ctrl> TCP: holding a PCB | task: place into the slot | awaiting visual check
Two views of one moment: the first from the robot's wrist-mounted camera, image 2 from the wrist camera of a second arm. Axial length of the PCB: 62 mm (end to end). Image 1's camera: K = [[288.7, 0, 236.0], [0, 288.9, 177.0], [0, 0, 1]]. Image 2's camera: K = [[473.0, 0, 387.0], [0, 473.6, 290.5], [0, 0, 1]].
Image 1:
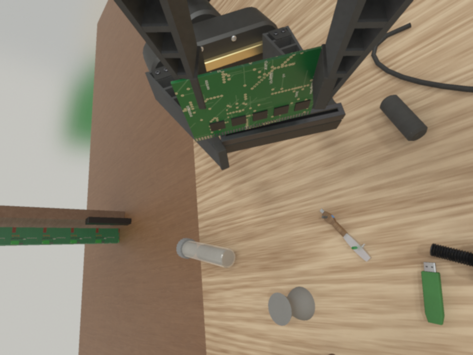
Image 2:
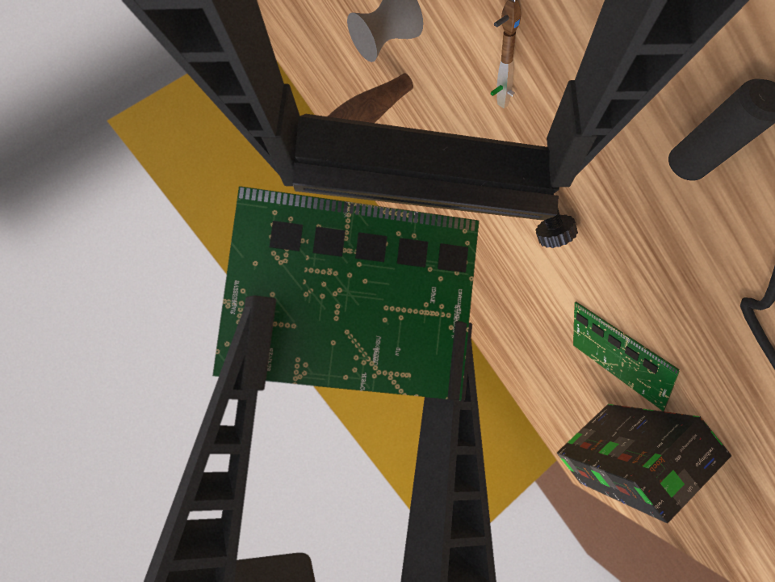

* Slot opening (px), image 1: (282, 121)
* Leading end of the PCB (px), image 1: (252, 126)
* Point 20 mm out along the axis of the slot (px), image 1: (286, 105)
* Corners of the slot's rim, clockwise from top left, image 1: (227, 132), (336, 108), (337, 110), (227, 135)
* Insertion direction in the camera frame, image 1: [0.03, 0.31, 0.95]
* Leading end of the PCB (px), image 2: (362, 204)
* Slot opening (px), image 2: (426, 203)
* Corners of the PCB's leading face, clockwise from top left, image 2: (244, 186), (474, 219), (472, 220), (245, 188)
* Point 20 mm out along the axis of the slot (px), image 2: (421, 261)
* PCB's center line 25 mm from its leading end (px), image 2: (353, 277)
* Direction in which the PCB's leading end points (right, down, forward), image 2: [0.11, -0.99, 0.07]
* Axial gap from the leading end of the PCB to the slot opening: 0.3 cm
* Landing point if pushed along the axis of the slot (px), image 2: (363, 196)
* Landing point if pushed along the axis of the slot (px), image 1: (252, 128)
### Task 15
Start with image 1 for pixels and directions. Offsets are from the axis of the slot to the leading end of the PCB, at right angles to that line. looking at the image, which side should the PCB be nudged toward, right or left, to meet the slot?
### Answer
right
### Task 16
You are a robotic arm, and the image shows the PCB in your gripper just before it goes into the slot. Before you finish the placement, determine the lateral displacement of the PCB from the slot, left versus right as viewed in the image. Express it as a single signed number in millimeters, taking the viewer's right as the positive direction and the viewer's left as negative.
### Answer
-20 mm
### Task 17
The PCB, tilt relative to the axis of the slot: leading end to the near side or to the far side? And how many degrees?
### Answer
1° to the near side
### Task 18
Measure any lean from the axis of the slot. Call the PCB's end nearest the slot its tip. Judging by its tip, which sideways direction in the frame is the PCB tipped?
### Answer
Right
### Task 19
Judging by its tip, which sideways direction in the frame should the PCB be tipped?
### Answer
Left
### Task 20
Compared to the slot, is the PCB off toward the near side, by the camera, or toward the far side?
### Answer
Toward the near side, 9 mm.
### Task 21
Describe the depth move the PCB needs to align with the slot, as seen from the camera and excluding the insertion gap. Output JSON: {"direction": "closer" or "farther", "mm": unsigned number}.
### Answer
{"direction": "farther", "mm": 9}
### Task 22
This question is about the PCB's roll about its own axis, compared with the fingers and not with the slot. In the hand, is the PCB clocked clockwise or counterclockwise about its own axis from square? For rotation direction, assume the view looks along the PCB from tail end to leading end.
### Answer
Counterclockwise
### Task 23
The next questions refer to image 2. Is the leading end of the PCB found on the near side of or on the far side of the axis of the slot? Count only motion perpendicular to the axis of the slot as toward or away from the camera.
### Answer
Near side
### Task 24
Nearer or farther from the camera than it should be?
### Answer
nearer
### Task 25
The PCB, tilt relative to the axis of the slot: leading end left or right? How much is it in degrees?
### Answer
1° right
